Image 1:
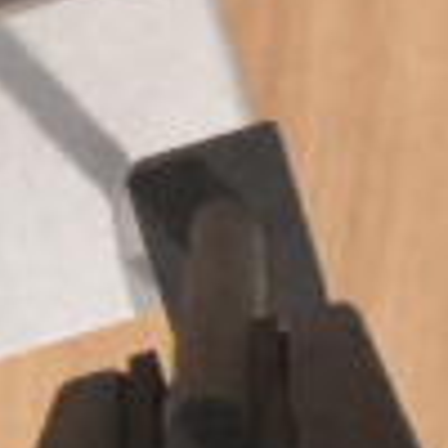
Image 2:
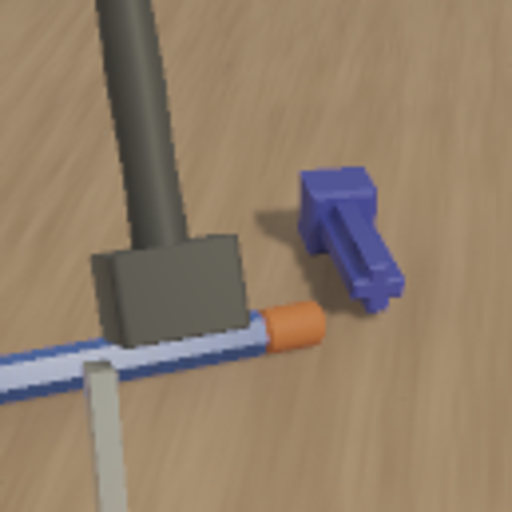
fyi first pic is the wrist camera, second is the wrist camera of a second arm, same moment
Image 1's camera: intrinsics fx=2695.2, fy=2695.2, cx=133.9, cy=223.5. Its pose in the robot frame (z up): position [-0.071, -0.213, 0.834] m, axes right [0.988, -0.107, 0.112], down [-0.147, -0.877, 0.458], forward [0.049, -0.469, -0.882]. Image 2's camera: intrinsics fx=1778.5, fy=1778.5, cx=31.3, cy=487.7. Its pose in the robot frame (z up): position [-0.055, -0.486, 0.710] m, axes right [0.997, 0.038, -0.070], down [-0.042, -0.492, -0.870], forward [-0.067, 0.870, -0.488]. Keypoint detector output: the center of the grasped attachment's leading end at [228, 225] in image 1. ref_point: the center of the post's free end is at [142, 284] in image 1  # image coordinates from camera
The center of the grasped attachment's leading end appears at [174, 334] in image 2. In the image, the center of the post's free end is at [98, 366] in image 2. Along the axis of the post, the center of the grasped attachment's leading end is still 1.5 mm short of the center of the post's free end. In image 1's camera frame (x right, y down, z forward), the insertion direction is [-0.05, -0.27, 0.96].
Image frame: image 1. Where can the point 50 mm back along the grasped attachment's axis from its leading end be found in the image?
[221, 339]
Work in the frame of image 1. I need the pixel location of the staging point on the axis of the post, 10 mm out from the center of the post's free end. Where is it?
[148, 319]
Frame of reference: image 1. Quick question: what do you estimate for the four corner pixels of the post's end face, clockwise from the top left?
[118, 261], [148, 251], [166, 306], [135, 315]
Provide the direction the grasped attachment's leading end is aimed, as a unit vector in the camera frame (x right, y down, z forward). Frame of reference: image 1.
[0.04, -0.15, 0.99]
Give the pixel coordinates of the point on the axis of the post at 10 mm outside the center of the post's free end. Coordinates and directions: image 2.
[89, 267]
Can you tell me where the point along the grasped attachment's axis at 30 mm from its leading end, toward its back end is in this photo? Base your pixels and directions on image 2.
[128, 36]
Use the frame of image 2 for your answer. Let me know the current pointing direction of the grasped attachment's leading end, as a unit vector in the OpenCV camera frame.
[0.17, 0.97, 0.16]
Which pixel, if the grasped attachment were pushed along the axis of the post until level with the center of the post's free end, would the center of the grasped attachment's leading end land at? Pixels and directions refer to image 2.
[175, 349]
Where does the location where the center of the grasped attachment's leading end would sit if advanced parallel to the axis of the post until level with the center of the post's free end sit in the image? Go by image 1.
[226, 221]
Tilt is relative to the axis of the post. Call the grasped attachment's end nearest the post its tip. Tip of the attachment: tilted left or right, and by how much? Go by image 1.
Right by 4°
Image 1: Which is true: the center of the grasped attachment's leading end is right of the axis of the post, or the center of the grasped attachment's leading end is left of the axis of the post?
right
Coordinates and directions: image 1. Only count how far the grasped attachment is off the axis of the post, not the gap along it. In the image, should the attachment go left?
Yes
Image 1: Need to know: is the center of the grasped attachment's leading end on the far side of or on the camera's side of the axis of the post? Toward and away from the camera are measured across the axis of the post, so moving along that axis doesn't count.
camera's side
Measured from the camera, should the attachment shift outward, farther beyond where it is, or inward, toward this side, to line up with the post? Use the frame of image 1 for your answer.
Outward
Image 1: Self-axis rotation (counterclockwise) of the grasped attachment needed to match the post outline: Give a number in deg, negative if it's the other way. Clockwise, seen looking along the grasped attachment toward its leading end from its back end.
0
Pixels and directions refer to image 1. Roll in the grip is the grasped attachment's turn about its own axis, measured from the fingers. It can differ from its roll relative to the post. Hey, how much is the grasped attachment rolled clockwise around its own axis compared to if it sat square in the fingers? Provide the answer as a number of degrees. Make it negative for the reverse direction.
0
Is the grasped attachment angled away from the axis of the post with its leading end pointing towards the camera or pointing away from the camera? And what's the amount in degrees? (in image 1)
away, 8°
